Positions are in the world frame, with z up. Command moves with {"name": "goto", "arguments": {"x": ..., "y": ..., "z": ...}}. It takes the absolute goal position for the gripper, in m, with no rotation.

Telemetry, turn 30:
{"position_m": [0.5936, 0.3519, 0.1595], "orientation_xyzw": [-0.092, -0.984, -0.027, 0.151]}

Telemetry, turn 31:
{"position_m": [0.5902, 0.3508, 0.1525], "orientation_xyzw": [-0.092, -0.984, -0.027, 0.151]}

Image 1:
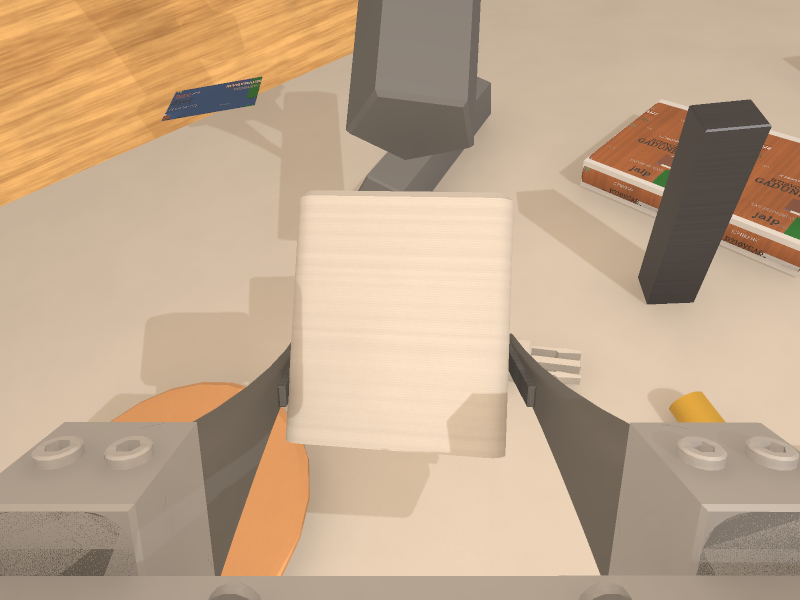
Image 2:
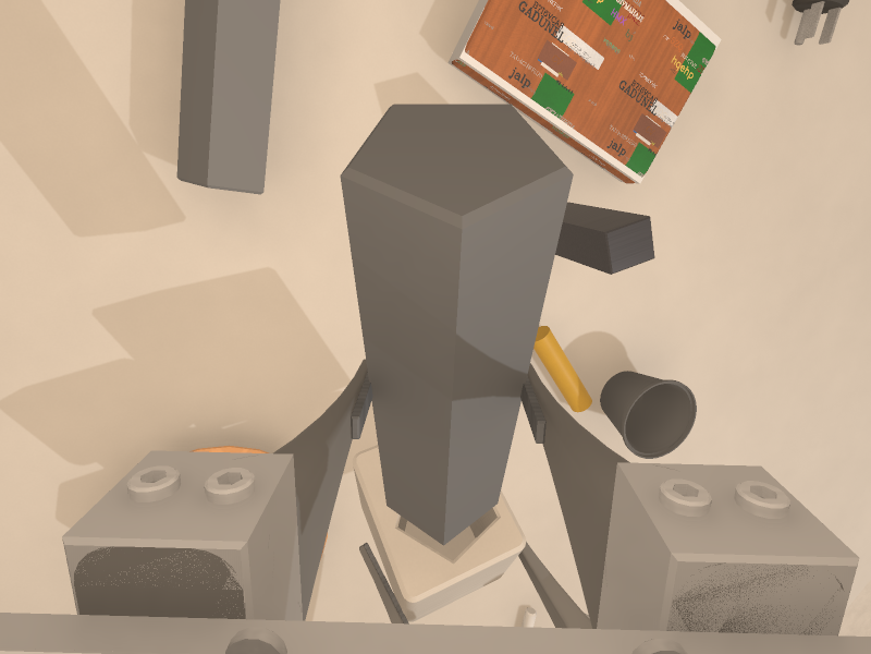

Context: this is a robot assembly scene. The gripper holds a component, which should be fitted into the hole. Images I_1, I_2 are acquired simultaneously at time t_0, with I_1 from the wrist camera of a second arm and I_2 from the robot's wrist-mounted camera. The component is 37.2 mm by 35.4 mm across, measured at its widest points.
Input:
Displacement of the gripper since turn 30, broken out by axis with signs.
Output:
[-0.0034, -0.0011, -0.0070]
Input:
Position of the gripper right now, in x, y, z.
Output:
[0.5902, 0.3508, 0.1525]
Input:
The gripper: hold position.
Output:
{"name": "goto", "arguments": {"x": 0.5902, "y": 0.3508, "z": 0.1525}}
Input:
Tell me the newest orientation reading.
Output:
[-0.092, -0.984, -0.027, 0.151]
